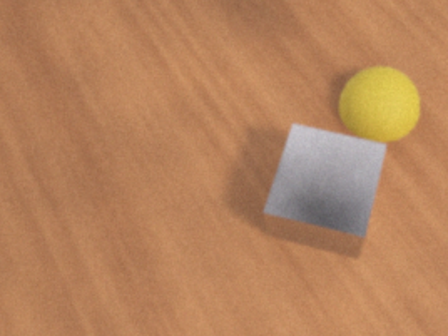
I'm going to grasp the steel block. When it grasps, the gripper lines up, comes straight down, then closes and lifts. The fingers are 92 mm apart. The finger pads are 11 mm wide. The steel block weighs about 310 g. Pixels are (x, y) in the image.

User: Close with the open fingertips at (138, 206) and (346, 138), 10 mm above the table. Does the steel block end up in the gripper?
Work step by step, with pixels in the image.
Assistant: Way in: clear.
The fingers overlap it by 15 mm from their tips.
They only catch its edge, so the first finger pushes it aside.
Answer: No.
